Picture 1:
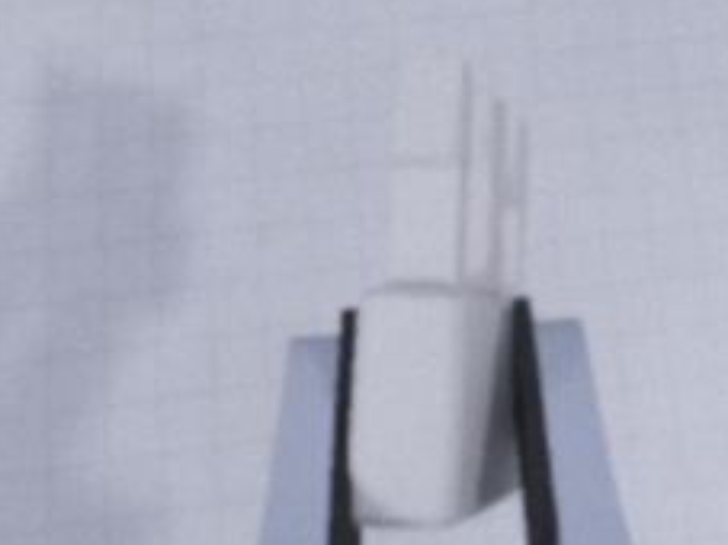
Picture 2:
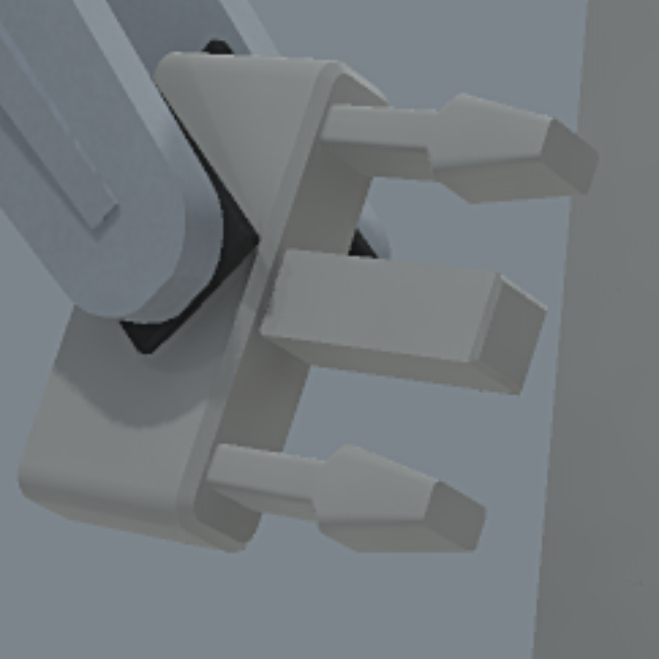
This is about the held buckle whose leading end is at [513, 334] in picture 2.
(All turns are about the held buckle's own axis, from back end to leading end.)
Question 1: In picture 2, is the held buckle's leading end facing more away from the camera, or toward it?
Toward
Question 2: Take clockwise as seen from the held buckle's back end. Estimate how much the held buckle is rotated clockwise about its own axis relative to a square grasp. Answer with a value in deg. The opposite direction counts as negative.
-15
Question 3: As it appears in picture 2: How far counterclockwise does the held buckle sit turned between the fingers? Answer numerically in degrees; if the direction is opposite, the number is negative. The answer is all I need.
-15
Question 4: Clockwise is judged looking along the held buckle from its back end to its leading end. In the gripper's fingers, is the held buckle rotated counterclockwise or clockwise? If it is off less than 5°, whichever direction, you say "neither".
Counterclockwise
